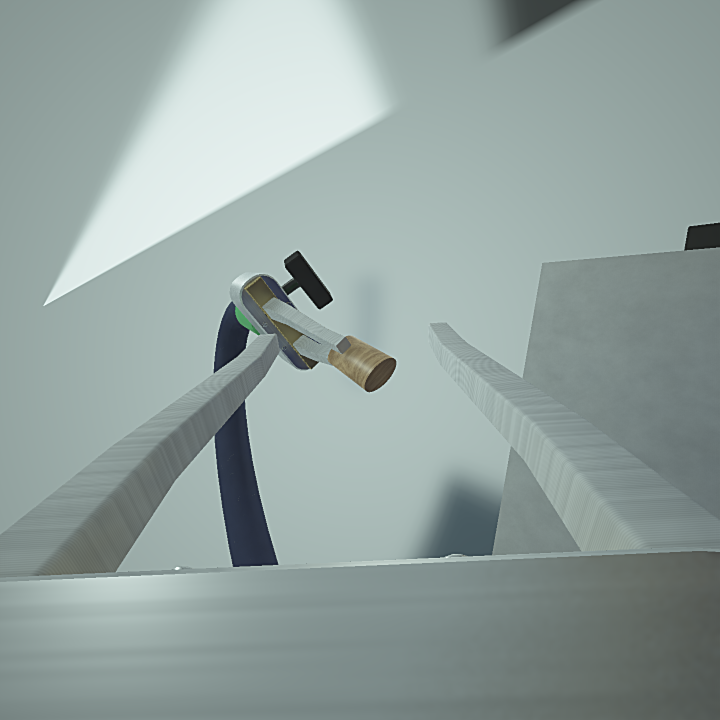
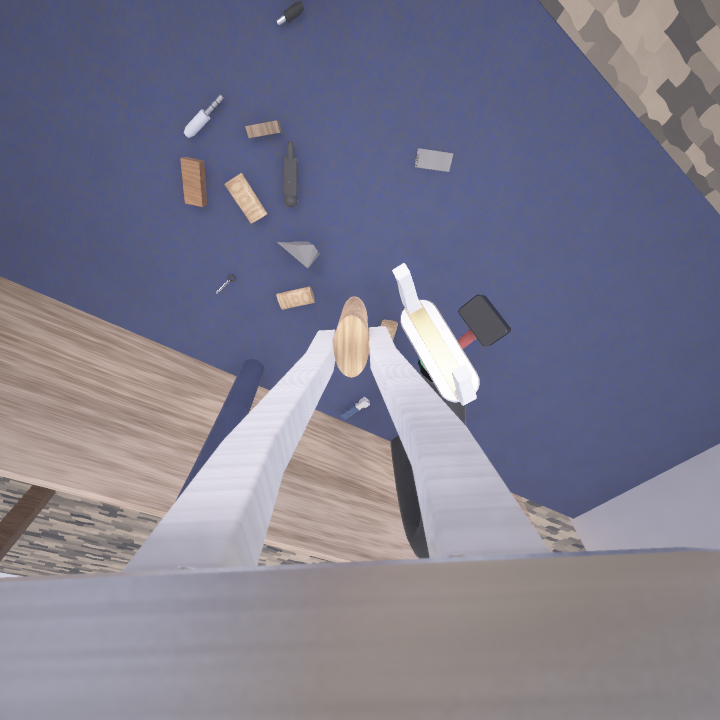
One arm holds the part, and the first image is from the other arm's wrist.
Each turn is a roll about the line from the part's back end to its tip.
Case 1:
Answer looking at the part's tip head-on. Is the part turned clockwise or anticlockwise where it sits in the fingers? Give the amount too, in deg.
5° anticlockwise
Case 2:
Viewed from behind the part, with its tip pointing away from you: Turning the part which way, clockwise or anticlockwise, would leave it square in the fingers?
Anticlockwise
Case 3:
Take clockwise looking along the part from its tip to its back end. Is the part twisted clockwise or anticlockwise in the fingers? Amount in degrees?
5° anticlockwise
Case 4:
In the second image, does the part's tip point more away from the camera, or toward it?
Away
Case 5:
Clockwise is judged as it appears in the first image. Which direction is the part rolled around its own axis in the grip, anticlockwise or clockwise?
Anticlockwise
